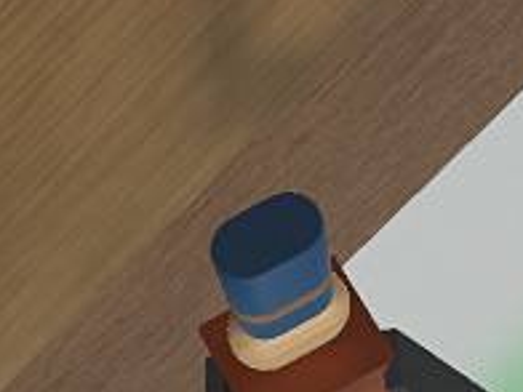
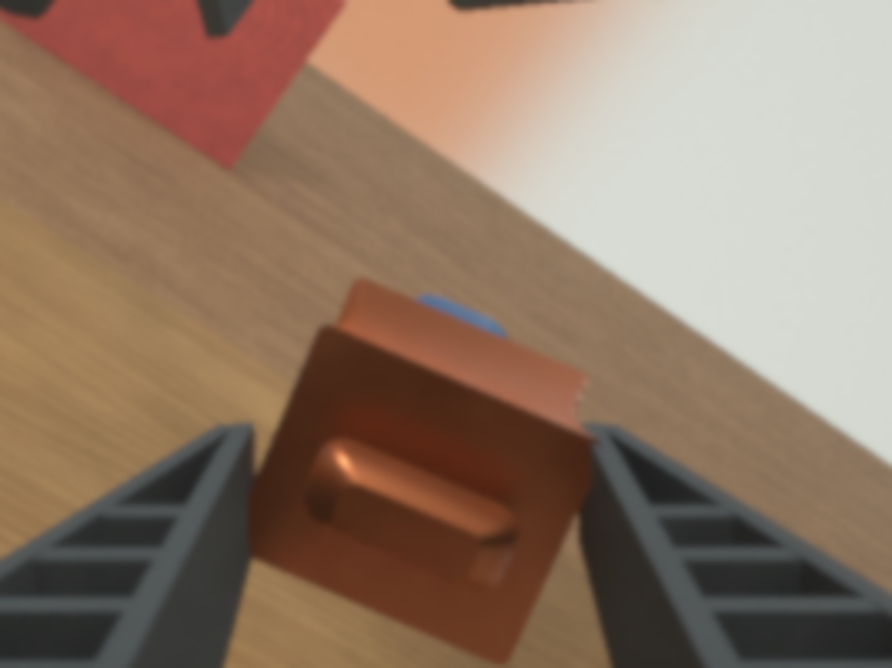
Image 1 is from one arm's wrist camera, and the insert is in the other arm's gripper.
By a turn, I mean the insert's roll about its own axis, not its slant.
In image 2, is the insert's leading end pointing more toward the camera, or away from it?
Away

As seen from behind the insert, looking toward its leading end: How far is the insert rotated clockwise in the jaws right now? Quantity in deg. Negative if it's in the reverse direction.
+23.0

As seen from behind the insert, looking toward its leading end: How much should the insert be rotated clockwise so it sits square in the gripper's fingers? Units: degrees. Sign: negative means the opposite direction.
-23.0

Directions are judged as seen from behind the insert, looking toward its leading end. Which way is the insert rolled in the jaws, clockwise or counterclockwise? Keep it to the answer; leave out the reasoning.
Clockwise

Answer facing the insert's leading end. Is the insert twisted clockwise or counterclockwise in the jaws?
Counterclockwise
